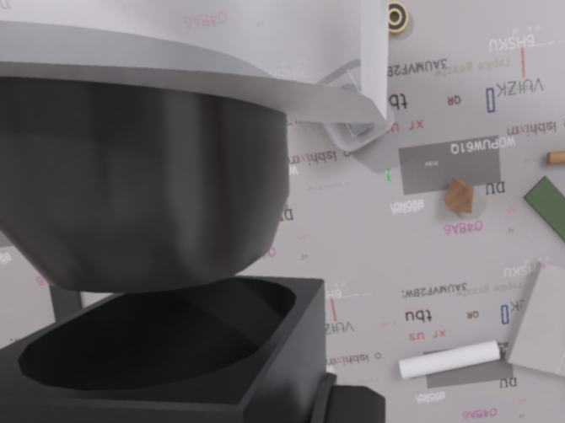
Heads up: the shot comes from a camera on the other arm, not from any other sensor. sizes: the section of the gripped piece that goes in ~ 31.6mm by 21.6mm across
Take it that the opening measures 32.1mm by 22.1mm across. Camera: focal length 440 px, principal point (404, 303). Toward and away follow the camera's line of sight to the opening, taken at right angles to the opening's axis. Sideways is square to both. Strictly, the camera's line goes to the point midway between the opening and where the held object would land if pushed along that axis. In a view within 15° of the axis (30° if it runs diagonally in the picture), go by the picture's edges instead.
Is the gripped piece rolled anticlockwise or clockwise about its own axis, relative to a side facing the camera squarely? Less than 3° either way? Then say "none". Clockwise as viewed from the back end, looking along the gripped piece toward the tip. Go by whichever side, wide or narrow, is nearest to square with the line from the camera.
clockwise
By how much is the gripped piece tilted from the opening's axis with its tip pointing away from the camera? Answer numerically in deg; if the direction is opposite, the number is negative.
0
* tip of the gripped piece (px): (176, 257)
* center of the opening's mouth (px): (184, 316)
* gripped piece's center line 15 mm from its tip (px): (156, 104)
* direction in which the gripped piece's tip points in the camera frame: [-0.04, 0.94, 0.33]
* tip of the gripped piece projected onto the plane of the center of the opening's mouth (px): (184, 316)
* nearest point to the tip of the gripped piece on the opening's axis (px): (176, 257)
